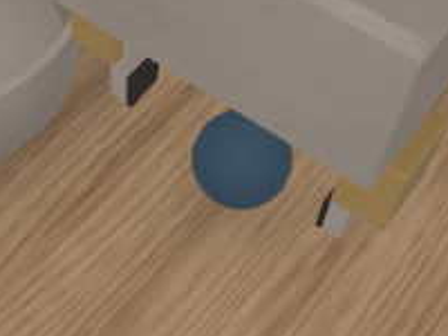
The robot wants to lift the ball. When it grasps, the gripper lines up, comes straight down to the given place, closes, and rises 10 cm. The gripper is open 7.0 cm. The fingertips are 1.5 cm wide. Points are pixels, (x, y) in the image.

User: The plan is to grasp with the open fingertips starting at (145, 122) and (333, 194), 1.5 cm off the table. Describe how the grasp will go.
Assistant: It's held firmly, and lifts cleanly.
